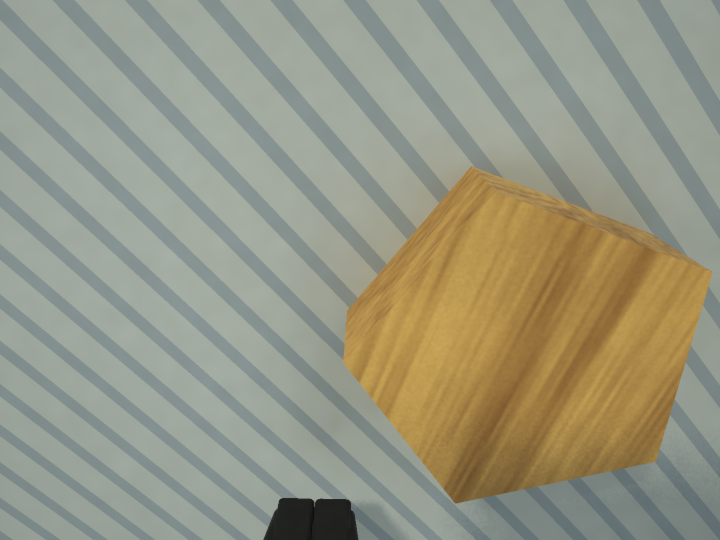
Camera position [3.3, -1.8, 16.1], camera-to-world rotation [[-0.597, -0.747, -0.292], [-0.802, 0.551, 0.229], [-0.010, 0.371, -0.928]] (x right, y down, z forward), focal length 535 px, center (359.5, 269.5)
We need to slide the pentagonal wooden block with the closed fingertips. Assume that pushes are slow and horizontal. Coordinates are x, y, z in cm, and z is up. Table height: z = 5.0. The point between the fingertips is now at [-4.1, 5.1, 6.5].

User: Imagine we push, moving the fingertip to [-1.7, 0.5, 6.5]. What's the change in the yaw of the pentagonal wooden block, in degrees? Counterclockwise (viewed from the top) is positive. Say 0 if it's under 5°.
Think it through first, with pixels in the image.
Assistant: The push goes from [315, 513] to [419, 340].
In the image, it goes mostly up.
The center of mass is at [515, 340]. Projected to the push's height, it's at [520, 349].
The push's line passes left of the center of mass.
Pushing up, left of the center of mass, turns it clockwise.
Answer: -24
